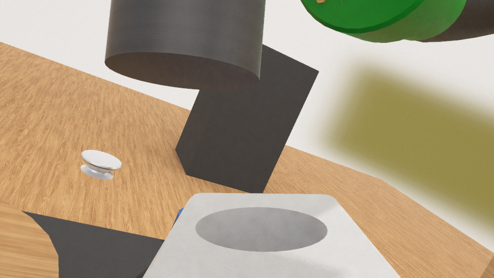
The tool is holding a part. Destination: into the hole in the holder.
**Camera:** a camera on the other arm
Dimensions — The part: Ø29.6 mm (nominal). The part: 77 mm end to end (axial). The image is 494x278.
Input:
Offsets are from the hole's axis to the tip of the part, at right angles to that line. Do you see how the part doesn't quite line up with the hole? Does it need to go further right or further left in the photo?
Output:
It needs to go further right.
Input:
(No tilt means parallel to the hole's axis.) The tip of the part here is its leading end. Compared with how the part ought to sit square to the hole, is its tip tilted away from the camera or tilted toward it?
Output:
Toward it
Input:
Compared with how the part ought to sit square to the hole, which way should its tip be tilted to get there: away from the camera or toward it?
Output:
Away from the camera
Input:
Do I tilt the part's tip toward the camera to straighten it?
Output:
No.
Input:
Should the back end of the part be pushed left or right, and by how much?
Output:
Left, 4°
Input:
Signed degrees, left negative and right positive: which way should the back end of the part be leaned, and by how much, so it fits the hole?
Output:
-4°
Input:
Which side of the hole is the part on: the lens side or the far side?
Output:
the lens side
